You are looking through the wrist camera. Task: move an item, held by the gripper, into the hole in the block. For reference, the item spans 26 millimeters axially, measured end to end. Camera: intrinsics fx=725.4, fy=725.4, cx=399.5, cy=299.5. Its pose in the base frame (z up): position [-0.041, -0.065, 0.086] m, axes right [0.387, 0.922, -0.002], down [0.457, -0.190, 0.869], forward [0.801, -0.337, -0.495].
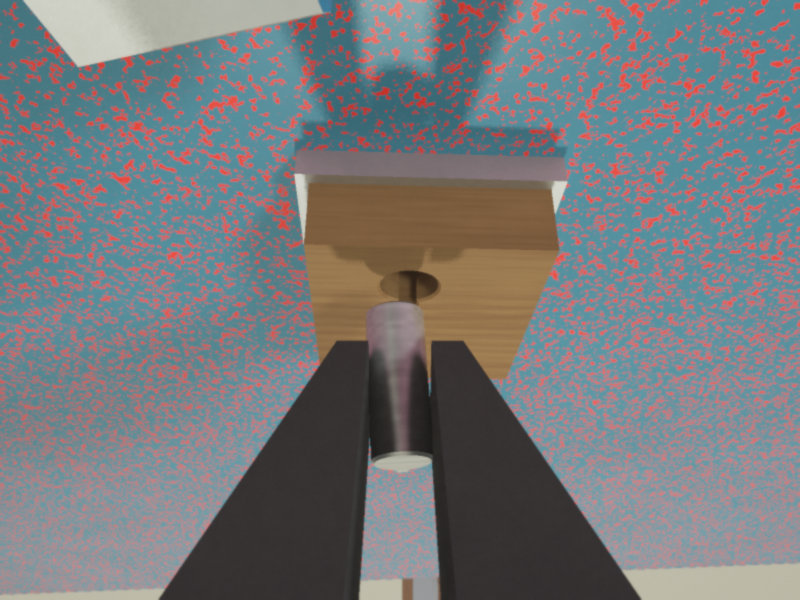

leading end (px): (394, 312)
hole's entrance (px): (409, 287)
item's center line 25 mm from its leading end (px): (402, 456)
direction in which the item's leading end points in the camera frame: [-0.06, -0.89, 0.45]
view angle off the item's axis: 64°
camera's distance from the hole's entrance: 13.3 cm
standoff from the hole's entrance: 7.7 mm
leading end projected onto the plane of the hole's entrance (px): (394, 274)
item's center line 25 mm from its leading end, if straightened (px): (393, 453)

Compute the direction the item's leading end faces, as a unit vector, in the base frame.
[-0.07, -0.03, -1.00]

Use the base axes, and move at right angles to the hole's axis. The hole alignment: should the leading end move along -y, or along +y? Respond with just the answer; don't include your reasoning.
+y

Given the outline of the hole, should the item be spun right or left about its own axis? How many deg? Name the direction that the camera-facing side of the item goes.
right, 2°

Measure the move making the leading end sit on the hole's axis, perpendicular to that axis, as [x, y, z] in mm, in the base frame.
[5.2, 0.7, 0.0]

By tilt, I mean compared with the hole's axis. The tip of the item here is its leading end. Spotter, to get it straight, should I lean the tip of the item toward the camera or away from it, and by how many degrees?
Away from the camera, 3°

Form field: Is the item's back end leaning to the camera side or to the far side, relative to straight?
The back end leans 3° to the far side.

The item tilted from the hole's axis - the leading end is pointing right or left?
left

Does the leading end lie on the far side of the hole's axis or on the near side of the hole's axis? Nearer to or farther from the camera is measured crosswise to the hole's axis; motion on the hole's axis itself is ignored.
near side

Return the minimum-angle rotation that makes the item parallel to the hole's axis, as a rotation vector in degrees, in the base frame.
[2, -4, 0]

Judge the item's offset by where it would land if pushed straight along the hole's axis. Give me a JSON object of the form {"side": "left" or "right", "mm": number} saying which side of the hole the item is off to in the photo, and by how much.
{"side": "left", "mm": 2.6}
